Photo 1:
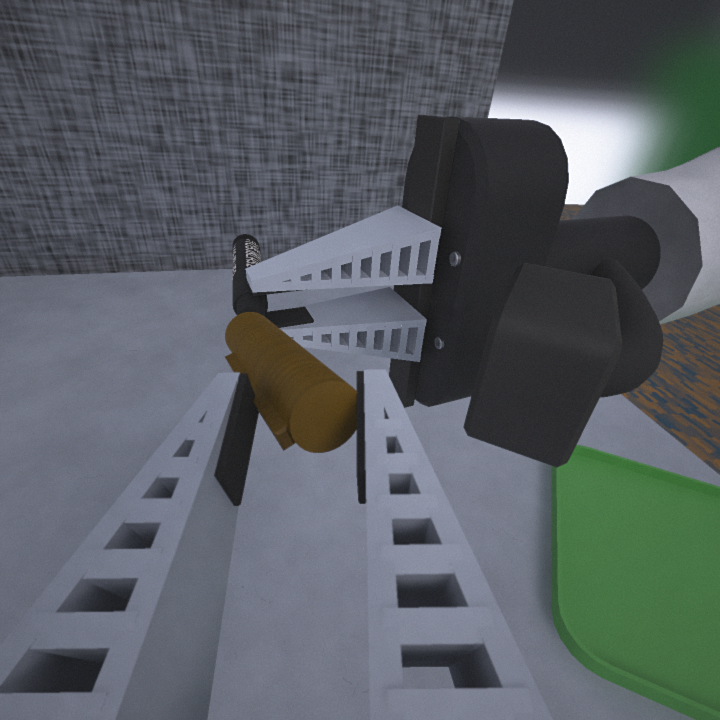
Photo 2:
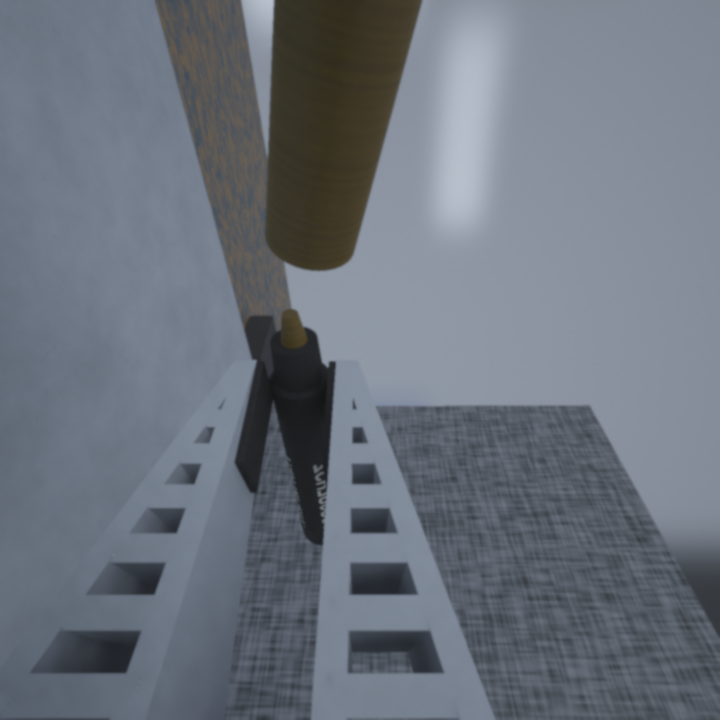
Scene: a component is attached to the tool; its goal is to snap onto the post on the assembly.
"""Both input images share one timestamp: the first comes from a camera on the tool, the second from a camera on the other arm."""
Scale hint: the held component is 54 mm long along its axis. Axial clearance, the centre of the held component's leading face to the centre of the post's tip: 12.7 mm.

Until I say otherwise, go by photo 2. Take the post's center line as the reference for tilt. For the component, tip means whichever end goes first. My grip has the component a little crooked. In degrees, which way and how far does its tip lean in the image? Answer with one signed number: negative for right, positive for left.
11.0°

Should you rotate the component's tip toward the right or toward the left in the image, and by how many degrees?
Toward the right, 11.0°

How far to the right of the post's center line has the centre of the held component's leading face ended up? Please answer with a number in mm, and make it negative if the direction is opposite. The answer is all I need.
+4.8

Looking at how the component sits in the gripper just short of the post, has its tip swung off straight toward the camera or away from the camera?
Its tip has swung 16.1° away from the camera.
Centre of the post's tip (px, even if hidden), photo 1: (252, 327)
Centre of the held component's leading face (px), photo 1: (249, 335)
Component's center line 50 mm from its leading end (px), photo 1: (317, 407)
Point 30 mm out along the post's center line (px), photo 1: (256, 385)
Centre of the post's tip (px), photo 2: (289, 313)
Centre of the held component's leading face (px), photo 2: (310, 240)
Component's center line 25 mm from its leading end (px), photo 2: (341, 42)
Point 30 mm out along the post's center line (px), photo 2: (257, 107)
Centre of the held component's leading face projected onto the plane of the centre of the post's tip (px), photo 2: (318, 310)
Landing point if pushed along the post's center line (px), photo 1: (248, 314)

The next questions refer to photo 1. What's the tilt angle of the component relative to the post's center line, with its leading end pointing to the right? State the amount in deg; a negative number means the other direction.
-12.9
